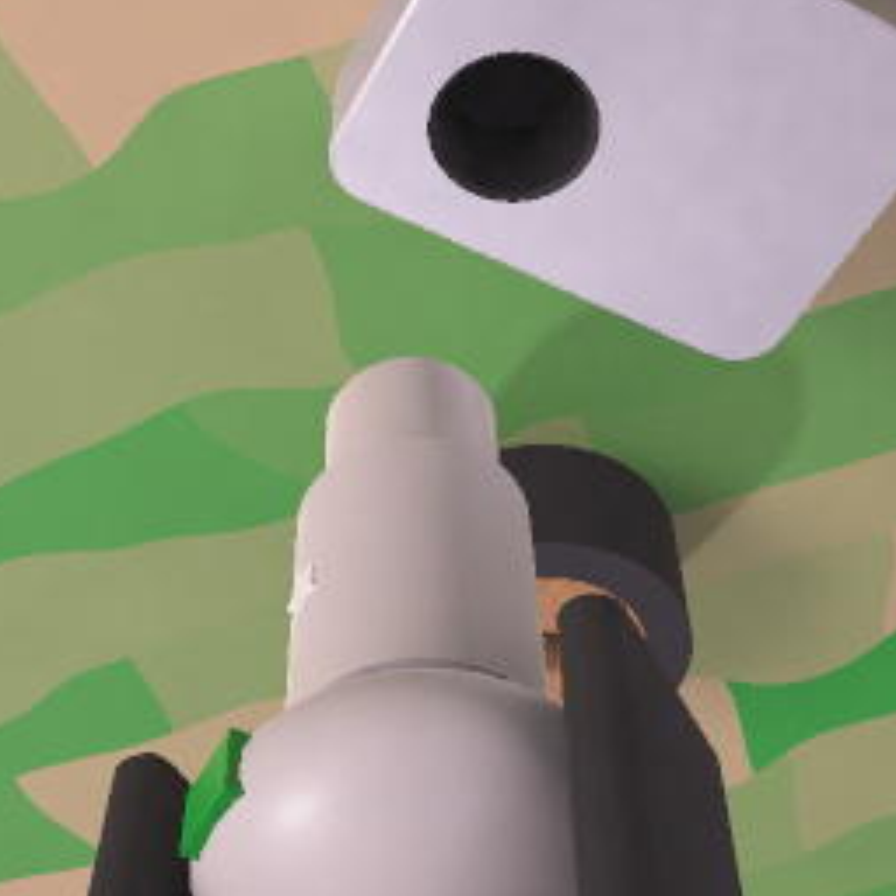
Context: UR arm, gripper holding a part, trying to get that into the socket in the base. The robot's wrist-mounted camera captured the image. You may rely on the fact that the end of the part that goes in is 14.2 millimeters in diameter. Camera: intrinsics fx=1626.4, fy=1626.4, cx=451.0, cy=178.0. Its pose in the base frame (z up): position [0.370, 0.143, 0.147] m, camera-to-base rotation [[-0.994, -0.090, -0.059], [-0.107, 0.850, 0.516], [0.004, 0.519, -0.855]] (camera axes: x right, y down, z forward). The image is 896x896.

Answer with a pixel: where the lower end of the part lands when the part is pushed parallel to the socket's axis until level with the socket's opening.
(415, 249)

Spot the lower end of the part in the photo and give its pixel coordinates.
(411, 421)

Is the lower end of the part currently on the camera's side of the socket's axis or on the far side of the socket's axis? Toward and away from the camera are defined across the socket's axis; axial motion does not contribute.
Far side

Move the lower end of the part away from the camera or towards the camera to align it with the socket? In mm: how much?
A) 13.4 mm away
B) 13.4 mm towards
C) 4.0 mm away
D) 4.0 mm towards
B

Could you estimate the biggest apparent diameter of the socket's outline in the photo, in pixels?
158

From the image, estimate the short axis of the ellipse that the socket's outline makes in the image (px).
137

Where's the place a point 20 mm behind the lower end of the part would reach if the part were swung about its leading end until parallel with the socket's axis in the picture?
(406, 597)

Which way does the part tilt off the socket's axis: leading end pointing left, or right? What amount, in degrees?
2° left

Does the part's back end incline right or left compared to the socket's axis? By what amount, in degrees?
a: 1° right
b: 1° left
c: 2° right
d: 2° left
c

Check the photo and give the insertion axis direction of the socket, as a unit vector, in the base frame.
[0.00, 0.00, -1.00]

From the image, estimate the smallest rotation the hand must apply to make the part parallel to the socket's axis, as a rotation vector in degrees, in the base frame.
[-2, 2, 0]

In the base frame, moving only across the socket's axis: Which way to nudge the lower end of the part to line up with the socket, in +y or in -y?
-y

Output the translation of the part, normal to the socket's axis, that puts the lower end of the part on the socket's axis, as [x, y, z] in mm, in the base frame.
[-7.9, -14.5, 0.0]

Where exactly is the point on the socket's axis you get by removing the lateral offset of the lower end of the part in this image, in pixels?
(525, 289)

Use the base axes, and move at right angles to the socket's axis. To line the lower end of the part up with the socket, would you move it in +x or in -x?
-x

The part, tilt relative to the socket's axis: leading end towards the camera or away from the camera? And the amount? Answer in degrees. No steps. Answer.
2° away

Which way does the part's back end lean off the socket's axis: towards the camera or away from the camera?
Towards

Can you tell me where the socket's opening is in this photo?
(513, 129)

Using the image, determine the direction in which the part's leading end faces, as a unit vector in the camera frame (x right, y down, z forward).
[-0.04, -0.49, 0.87]

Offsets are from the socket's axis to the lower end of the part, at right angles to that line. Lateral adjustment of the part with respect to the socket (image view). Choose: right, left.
Right

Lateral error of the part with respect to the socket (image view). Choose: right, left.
Left
